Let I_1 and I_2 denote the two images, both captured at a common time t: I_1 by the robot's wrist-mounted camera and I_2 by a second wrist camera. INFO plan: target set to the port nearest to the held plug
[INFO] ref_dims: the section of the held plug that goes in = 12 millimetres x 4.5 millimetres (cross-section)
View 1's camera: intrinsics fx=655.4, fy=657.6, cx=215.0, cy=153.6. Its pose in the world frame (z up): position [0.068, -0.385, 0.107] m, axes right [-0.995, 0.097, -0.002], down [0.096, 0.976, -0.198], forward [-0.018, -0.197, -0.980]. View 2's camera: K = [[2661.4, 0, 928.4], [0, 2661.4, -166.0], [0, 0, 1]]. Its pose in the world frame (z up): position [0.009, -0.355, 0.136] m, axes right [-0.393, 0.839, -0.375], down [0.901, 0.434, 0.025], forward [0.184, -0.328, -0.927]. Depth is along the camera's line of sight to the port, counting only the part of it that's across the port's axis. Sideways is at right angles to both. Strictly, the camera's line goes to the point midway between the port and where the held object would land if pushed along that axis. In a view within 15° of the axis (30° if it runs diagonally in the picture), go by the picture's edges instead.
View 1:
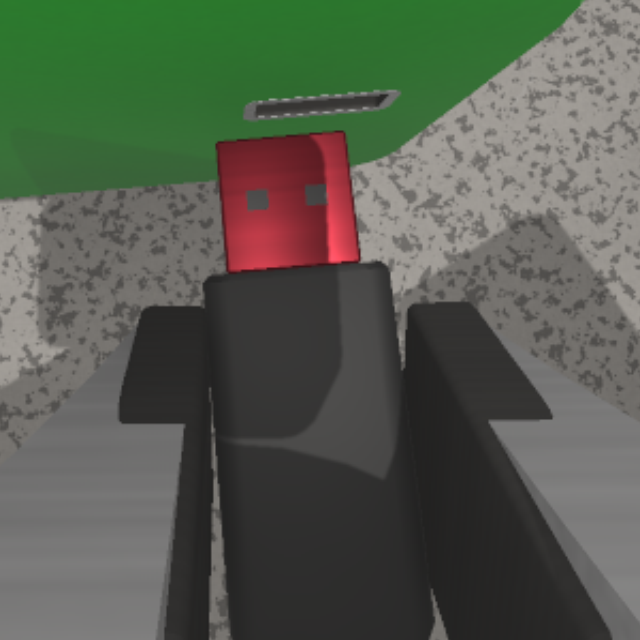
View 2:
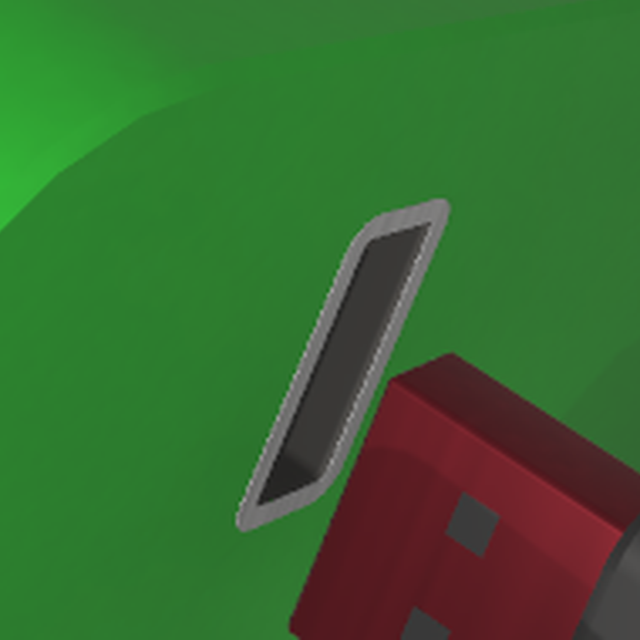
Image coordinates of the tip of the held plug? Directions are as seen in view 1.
[278, 140]
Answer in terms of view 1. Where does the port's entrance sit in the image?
[319, 105]
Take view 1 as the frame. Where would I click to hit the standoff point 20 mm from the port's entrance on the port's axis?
[345, 322]
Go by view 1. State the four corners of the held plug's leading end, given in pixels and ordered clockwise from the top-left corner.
[215, 140], [346, 129], [338, 139], [216, 150]
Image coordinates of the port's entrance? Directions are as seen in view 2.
[344, 363]
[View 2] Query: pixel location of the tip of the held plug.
[367, 488]
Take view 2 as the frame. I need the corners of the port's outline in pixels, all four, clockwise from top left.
[366, 239], [433, 219], [323, 479], [252, 509]
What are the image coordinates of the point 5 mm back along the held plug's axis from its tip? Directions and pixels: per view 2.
[465, 554]
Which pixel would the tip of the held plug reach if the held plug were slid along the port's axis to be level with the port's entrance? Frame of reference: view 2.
[311, 450]
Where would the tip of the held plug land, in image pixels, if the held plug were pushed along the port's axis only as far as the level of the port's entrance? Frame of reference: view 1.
[275, 110]
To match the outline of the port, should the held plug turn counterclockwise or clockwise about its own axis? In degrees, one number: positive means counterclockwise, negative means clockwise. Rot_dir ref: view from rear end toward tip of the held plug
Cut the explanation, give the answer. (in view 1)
-2
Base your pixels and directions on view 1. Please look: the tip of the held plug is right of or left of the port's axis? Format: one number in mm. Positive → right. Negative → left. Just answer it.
-4.2
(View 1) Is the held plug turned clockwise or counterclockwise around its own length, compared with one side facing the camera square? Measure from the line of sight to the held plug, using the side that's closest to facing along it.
clockwise
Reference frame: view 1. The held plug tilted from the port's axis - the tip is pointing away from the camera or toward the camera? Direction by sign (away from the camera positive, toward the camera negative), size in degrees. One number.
-1
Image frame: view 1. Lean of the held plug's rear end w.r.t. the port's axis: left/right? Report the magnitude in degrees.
0 degrees
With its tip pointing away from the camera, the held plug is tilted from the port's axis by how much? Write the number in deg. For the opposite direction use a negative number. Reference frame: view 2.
-1
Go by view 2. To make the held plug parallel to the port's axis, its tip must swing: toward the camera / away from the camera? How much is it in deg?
away, 1 degree
